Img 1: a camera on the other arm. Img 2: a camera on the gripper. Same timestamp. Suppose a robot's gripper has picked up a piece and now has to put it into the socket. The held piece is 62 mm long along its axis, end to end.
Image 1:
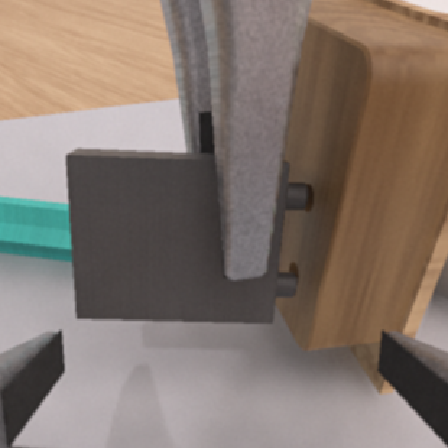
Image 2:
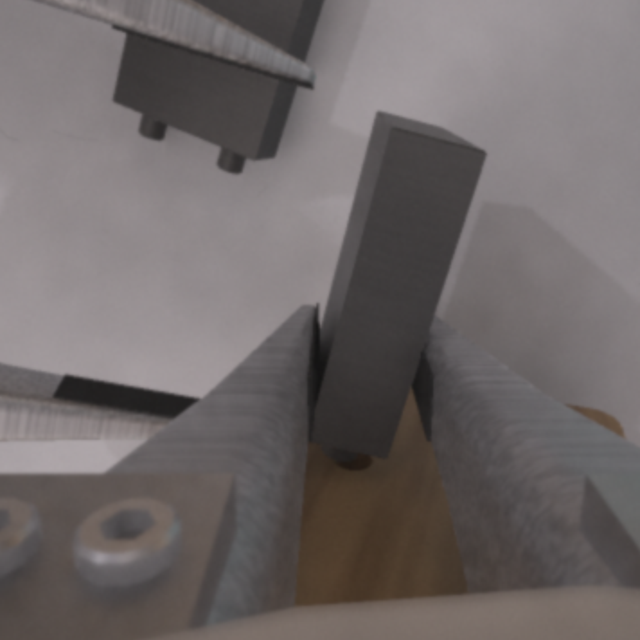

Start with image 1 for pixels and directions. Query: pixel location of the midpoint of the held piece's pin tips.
(299, 242)
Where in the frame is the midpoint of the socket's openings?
(300, 238)
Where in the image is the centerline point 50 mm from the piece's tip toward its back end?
(120, 236)
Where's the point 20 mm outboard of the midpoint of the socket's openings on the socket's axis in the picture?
(234, 243)
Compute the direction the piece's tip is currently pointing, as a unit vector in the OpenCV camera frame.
[1.00, 0.02, 0.05]
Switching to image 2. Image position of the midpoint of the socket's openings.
(366, 430)
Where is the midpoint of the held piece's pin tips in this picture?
(338, 418)
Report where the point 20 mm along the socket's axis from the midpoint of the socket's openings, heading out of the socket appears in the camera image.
(373, 344)
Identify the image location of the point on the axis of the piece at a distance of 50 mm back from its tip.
(403, 192)
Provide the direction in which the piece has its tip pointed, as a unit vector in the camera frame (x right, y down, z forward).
[-0.24, 0.91, 0.34]
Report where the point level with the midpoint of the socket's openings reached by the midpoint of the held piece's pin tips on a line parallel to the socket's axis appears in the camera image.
(338, 430)
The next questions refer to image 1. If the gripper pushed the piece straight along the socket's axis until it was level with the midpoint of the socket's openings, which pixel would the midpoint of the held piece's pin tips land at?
(309, 241)
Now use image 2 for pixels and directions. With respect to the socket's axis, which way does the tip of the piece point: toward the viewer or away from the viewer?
Away
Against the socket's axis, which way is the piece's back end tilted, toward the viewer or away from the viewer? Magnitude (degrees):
Toward, 3 degrees
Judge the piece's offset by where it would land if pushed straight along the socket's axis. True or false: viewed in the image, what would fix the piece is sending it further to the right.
True
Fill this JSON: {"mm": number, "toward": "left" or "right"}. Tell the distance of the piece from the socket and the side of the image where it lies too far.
{"mm": 6.2, "toward": "left"}
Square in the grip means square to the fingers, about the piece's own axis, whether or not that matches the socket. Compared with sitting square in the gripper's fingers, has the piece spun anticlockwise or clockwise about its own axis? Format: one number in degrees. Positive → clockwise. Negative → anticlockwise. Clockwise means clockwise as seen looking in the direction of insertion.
+1
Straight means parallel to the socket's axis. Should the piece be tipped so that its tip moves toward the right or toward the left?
Its tip should move toward the right.
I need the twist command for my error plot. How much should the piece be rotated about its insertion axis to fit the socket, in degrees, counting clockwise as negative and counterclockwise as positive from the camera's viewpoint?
-15°
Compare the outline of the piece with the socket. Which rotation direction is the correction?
Clockwise
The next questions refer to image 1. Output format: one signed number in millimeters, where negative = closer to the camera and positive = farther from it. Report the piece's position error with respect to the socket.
-6.2
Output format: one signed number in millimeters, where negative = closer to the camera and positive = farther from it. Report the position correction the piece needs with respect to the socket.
6.2
